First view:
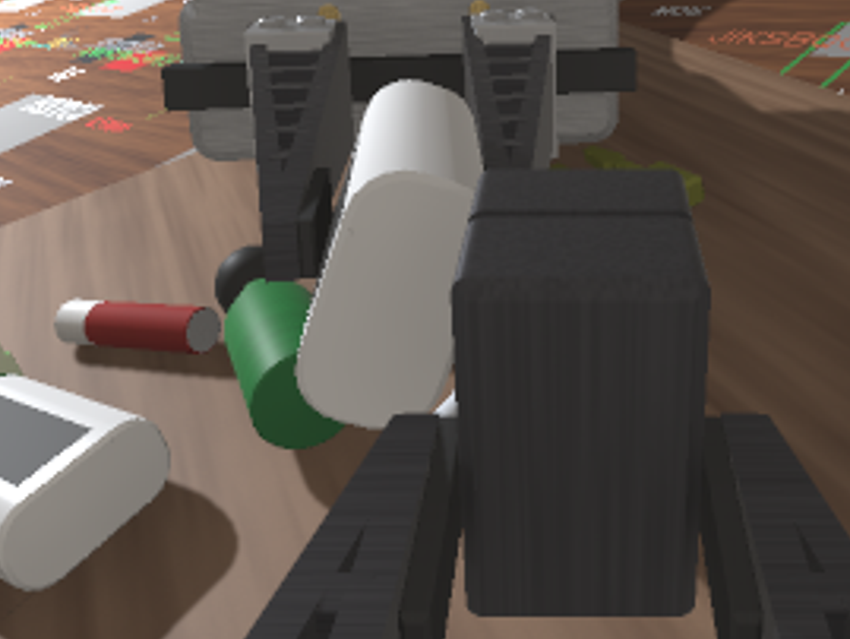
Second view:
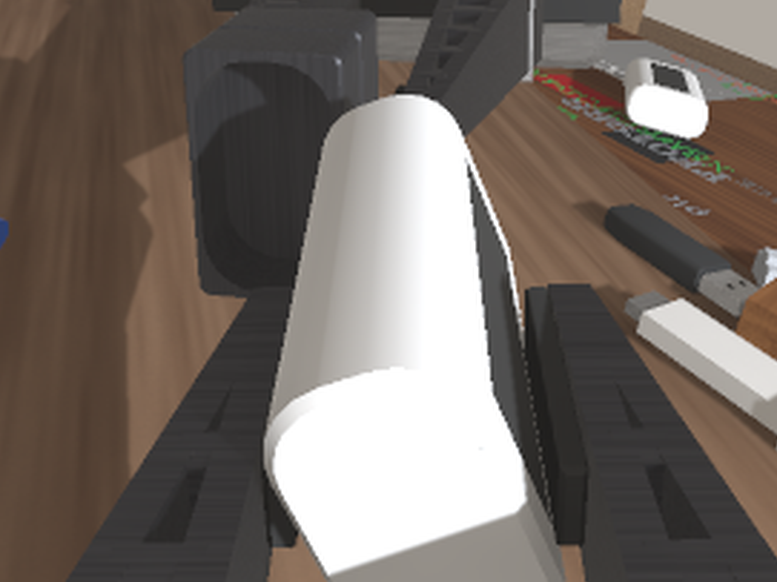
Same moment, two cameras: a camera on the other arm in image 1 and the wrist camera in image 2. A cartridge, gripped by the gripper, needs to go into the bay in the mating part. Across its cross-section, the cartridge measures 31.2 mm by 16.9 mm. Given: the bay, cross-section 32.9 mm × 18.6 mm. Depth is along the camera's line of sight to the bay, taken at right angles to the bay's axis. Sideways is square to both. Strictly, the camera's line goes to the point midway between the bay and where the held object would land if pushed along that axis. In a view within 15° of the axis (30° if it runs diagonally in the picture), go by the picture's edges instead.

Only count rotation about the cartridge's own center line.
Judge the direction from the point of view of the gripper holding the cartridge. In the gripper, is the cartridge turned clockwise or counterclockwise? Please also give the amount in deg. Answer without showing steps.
counterclockwise, 20°

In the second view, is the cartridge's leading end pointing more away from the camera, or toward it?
away

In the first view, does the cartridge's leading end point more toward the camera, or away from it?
toward

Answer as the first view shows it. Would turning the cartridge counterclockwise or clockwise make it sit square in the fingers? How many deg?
counterclockwise, 20°

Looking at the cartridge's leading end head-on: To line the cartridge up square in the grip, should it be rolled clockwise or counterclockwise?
counterclockwise
